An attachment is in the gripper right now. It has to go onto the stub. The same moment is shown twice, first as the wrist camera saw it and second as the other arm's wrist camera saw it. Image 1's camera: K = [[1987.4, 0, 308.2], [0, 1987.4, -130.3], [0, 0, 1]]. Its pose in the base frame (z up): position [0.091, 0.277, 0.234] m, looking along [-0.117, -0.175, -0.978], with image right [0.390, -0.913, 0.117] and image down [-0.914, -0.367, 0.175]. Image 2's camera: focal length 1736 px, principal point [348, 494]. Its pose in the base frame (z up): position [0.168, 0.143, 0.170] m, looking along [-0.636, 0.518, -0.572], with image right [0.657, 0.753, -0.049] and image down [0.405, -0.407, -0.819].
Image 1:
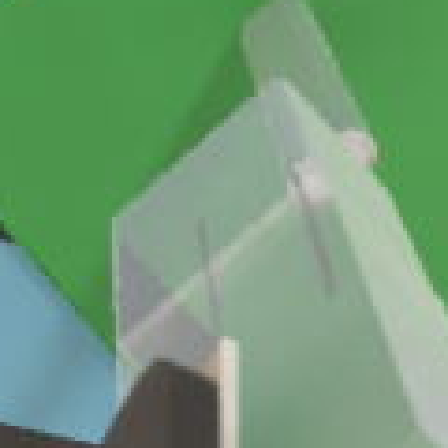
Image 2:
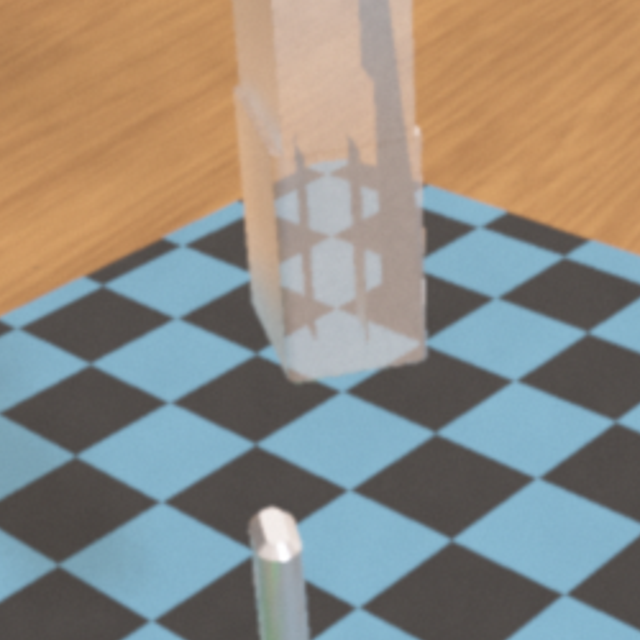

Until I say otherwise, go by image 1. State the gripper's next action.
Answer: Twist the attachment 3° clockwise, as seen from its tail end. Shift the attachment 8 mm right and 7 mm farther from the camera. Then guide it straight on.
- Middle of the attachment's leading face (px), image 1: [250, 210]
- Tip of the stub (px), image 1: [334, 173]
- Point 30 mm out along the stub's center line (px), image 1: [385, 299]
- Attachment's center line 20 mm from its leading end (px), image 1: [274, 305]
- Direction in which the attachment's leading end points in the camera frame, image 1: [-0.11, -0.18, 0.98]
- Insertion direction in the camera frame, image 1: [-0.12, -0.17, 0.98]
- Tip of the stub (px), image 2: [274, 526]
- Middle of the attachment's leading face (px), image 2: [336, 330]
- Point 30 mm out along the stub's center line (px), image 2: [251, 279]
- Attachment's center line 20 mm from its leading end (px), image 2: [326, 152]
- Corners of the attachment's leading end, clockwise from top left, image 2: [250, 301], [378, 279], [428, 361], [290, 385]
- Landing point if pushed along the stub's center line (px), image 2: [346, 487]
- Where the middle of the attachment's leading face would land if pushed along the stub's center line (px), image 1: [231, 135]
